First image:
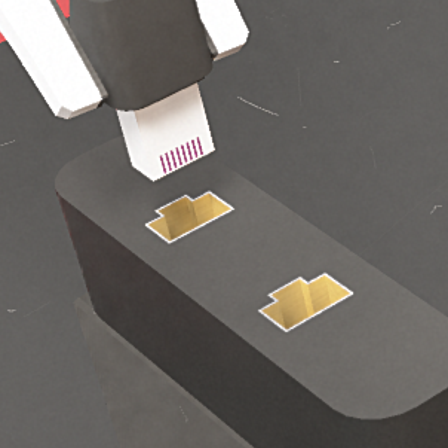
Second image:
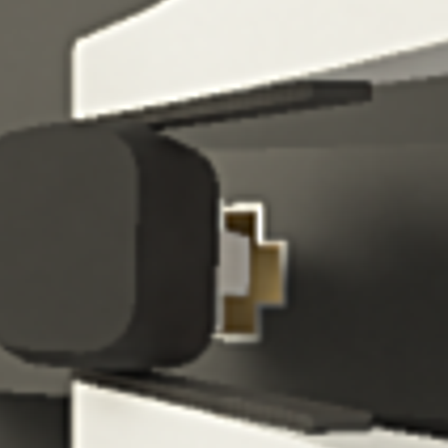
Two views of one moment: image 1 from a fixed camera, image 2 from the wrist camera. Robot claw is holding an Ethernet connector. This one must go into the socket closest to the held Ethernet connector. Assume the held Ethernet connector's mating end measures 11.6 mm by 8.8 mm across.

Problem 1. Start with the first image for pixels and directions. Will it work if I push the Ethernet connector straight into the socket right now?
Yes. It's lined up and straight, so guide it straight in.
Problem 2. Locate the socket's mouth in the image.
[189, 217]
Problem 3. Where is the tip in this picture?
[173, 159]
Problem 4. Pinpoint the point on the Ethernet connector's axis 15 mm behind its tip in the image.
[152, 80]
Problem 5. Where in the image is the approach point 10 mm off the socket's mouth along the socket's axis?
[176, 167]
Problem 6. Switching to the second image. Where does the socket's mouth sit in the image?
[218, 272]
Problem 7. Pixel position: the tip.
[185, 265]
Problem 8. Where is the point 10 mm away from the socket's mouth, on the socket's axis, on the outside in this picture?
[189, 266]
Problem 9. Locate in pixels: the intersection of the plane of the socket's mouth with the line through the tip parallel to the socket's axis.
[218, 272]
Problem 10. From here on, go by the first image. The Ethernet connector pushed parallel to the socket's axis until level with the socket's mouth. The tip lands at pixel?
[189, 216]
